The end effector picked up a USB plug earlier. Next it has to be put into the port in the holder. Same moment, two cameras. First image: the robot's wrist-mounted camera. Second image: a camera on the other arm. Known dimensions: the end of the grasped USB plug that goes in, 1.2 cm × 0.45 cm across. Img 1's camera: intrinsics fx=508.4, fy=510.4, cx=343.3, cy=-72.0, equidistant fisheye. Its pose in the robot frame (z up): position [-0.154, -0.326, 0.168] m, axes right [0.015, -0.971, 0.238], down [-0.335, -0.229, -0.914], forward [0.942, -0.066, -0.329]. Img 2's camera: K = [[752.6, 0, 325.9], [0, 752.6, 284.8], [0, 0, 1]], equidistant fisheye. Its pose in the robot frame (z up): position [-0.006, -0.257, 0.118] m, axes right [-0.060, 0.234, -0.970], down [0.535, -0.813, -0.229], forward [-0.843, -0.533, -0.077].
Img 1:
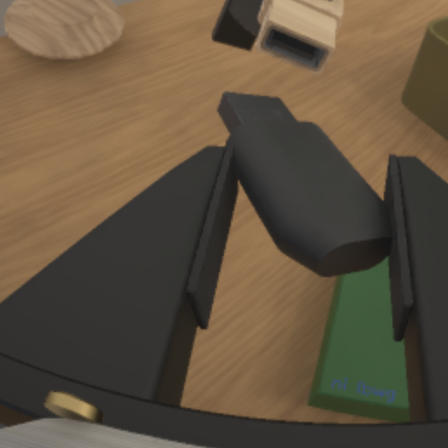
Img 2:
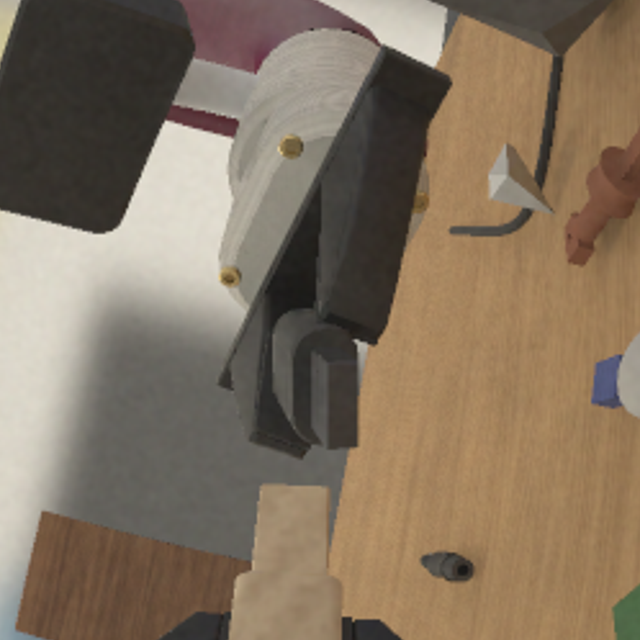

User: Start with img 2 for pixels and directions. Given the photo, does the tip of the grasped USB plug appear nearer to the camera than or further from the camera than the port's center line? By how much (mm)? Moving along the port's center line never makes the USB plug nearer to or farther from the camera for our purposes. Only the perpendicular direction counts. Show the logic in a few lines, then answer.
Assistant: Img 2: leading end at [342, 406], port at [295, 527]
Img 1: leading end at [248, 103], port at [294, 48]
Let g be the gap along the axis, d the offset away from img 2's camera, and s the offset to the right in img 2
s ≈ 5.4 mm
In img 2 it looks 16.3 mm out along the axis: 0.78 g - 0.62 d + 0.02 s = 16.3
In img 1 it looks -6.6 mm across the axis (right is positive): 0.97 d - 0.25 s = -6.6
Solving: g = 16.5 mm, d = -5.4 mm
=> 5.4 mm nearer
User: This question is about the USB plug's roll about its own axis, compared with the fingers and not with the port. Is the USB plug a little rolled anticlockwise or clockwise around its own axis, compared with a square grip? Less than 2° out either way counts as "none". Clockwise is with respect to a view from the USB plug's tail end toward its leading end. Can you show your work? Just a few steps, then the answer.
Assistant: Across its leading end, its midline runs from [325, 407] to [359, 405]
Square in the fingers, that would run from [327, 400] to [357, 411]
So it's rolled about 22° clockwise
=> clockwise
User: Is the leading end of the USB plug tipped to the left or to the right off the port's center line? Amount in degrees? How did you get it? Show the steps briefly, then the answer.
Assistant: Leading end at [342, 406]
30 mm back along its center line: [305, 364]
If it were straight, that would be at [343, 283]
The difference has a component of 35.1 px to the left
At about 5.98 px/mm, that's 35.1 / 5.98 = 5.9 mm
Its tail end leans asin(5.9 / 30) = 11° that way, so its leading end points to the right
=> 11° right
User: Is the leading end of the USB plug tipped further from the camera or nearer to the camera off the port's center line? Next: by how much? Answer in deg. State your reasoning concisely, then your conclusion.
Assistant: Leading end at [342, 406]
30 mm back along its center line: [305, 364]
If it were straight, that would be at [343, 283]
The difference has a component of 67.7 px further from the camera
At about 4.83 px/mm, that's 67.7 / 4.83 = 14.0 mm
Its tail end leans asin(14.0 / 30) = 28° that way, so its leading end points nearer to the camera
=> 28° nearer
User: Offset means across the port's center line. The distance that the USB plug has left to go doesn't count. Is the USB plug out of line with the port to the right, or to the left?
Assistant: right
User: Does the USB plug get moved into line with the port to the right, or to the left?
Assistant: left
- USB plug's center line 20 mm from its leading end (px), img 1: [294, 172]
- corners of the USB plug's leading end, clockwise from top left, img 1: [223, 90], [279, 96], [272, 115], [216, 110]
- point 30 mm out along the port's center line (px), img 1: [277, 142]
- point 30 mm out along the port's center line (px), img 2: [305, 371]
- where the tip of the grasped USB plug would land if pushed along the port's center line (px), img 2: [342, 500]
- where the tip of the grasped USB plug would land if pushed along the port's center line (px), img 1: [261, 58]
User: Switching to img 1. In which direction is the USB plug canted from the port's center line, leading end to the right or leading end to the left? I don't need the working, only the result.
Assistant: left
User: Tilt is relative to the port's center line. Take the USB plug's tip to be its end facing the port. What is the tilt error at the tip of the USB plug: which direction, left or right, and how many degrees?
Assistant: Left, 30°
